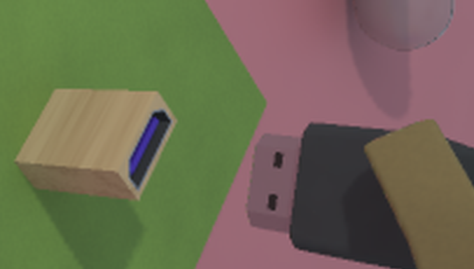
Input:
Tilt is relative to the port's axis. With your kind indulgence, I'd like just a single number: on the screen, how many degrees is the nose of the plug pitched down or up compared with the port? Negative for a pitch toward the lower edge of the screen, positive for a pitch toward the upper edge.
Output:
+3°

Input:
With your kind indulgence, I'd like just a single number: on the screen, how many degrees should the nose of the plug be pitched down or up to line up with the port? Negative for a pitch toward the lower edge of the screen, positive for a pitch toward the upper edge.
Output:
-3°

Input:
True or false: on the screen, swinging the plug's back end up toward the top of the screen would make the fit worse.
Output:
False

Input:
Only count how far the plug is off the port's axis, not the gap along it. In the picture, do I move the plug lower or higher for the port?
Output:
Move it higher in the picture.

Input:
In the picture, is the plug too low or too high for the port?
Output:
It's too low in the picture.

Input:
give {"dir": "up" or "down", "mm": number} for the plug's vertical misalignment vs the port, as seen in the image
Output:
{"dir": "down", "mm": 3.9}

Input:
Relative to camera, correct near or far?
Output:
Far

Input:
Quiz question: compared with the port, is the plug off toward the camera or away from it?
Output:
Toward it

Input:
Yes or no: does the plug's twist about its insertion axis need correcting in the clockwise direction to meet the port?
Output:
Yes
